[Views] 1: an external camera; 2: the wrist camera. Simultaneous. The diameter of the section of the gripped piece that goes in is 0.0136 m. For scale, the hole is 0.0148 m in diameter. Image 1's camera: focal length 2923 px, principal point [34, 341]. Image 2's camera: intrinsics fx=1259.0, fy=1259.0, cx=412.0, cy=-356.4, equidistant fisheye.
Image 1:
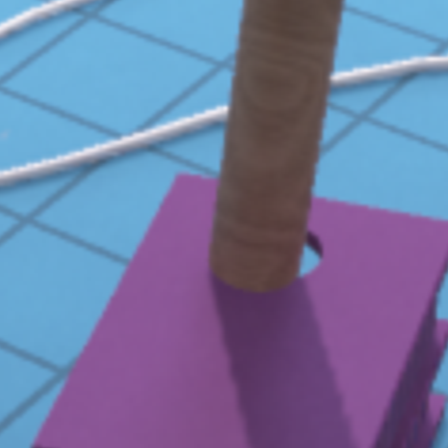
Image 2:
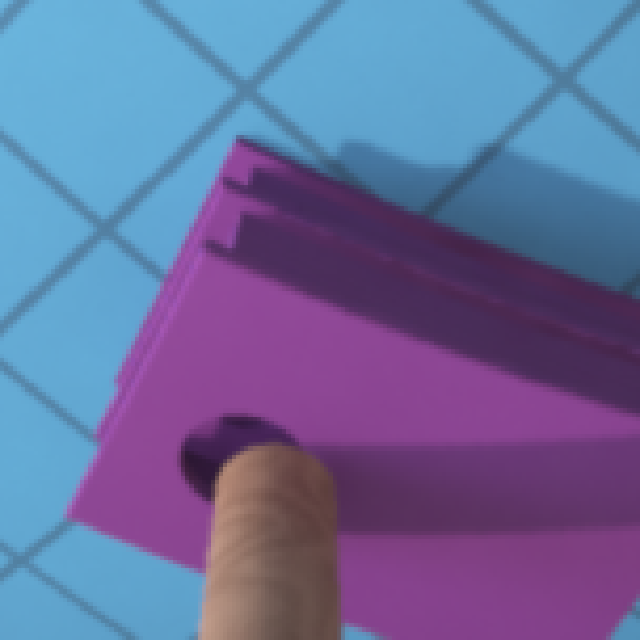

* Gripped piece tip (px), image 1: [254, 262]
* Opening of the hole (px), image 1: [272, 249]
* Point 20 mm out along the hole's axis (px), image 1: [277, 136]
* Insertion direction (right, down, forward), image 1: [0.02, 0.79, 0.62]
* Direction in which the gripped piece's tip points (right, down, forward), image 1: [-0.07, 0.76, 0.65]
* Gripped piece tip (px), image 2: [276, 492]
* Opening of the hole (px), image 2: [243, 465]
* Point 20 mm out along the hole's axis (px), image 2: [226, 571]
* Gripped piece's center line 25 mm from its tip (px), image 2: [271, 617]
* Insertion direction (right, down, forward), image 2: [-0.03, 0.03, 1.00]
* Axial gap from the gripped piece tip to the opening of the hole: 1 mm
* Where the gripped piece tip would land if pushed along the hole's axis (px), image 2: [276, 488]
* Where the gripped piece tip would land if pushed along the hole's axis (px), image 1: [254, 266]

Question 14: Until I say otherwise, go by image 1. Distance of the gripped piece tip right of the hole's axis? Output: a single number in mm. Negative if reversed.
-3

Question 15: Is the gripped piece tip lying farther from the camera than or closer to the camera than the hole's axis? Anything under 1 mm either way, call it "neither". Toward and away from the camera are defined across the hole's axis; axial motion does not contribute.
Closer

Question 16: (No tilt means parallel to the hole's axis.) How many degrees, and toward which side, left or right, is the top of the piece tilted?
5 degrees, right

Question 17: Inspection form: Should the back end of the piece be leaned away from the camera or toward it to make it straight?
The back end should be leaned 2° away from the camera.
